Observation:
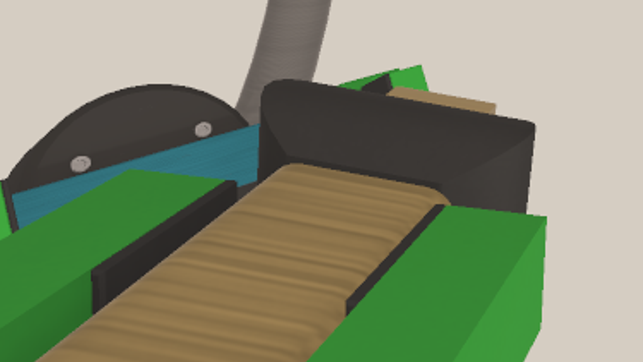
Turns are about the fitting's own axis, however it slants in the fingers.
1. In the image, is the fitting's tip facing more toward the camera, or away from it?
Away
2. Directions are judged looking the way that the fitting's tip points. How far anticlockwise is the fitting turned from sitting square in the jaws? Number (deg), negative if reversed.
-4
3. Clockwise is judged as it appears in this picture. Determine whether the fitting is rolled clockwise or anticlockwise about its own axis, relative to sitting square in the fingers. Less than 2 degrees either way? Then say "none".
Clockwise
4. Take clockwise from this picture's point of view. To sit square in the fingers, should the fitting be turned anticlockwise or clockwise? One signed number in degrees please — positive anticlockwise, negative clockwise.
4
